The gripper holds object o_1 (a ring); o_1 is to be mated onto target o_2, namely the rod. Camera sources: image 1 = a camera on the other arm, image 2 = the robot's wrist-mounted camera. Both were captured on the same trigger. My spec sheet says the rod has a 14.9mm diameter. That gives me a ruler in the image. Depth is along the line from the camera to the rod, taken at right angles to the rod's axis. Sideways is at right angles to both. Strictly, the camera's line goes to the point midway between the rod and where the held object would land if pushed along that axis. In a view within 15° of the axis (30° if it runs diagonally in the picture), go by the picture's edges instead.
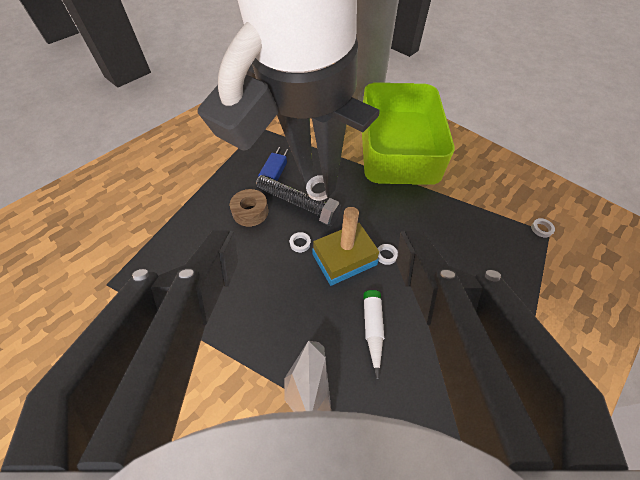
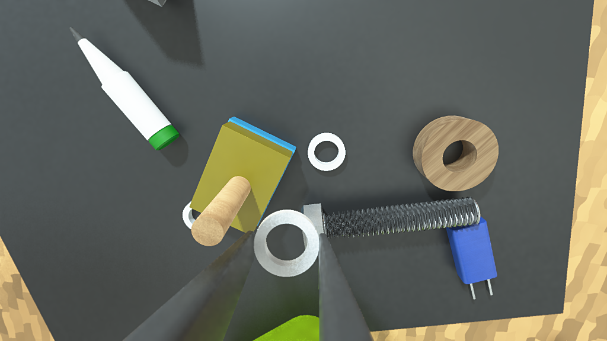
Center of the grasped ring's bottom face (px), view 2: (287, 240)
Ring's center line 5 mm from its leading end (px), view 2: (286, 244)
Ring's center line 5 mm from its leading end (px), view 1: (319, 186)
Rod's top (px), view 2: (207, 231)
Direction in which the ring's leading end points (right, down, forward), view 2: [-0.03, -0.07, 1.00]
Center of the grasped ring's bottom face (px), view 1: (320, 189)
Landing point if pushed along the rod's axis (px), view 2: (289, 228)
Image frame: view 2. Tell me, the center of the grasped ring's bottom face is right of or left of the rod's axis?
Right
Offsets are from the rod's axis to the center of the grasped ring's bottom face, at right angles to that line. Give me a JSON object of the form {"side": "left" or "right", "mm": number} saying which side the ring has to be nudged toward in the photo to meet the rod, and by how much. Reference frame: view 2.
{"side": "left", "mm": 32.7}
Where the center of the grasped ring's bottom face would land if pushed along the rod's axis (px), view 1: (319, 196)
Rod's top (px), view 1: (351, 212)
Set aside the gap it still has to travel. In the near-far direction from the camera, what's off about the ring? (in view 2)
It's too near the camera.
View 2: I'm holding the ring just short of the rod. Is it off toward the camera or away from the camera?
It's off toward the camera.
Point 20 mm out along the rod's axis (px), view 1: (353, 199)
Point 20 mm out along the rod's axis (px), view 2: (189, 256)
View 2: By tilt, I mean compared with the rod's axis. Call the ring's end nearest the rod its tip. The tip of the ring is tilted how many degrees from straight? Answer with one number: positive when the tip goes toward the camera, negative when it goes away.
-14.0°
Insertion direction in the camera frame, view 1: [-0.01, 0.55, 0.83]
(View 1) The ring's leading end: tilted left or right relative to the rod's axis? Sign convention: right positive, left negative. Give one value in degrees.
10.8
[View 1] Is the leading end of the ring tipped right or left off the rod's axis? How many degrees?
10.8° right
